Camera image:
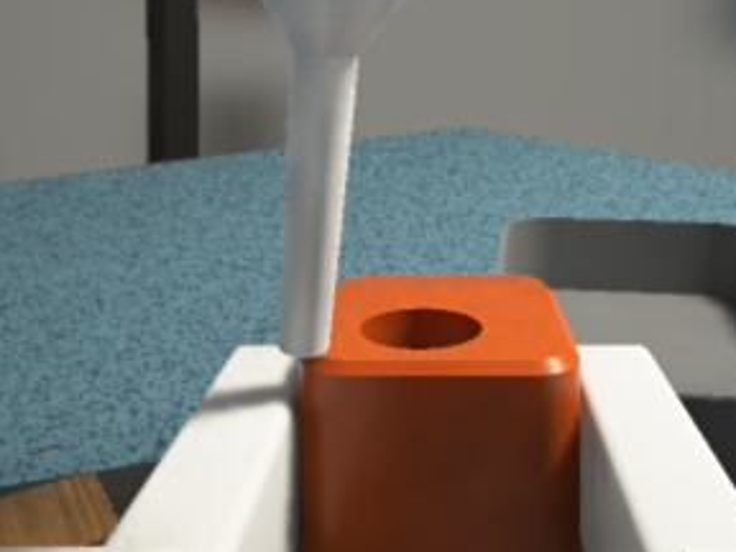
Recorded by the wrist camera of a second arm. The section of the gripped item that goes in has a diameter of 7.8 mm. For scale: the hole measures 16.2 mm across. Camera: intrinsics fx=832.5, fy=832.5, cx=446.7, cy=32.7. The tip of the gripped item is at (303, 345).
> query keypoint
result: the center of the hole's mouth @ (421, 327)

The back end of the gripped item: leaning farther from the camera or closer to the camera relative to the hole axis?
closer
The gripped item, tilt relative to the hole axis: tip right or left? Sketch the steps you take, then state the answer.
Tip at (303, 345)
30 mm back along its center line: (321, 104)
If it were straight, that would be at (304, 98)
The difference has a component of 19.5 px right
At about 8.41 px/mm, that's 19.5 / 8.41 = 2.3 mm
Its back end leans asin(2.3 / 30) = 4° that way, so its tip points left
=> left
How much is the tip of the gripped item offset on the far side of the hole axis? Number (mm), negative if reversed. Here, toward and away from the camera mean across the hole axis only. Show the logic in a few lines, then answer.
Tip at (303, 345), hole at (421, 327)
Gap along the axis ≈ 0.7 mm
Pushed straight in, it lands at (303, 350)
Its miss has a component of 18.8 px closer to the camera
Scale that way ≈ 2.73 px/mm
Offset = 18.8 / 2.73 = 6.9 mm
=> -6.9
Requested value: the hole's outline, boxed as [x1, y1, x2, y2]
[359, 308, 482, 349]
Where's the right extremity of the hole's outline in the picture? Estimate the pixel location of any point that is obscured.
(481, 325)
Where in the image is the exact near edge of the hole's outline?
(425, 349)
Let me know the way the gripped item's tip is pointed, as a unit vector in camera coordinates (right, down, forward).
[-0.09, 0.99, 0.12]
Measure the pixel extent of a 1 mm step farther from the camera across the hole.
2.6
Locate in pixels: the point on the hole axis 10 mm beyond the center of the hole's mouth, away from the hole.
(421, 251)
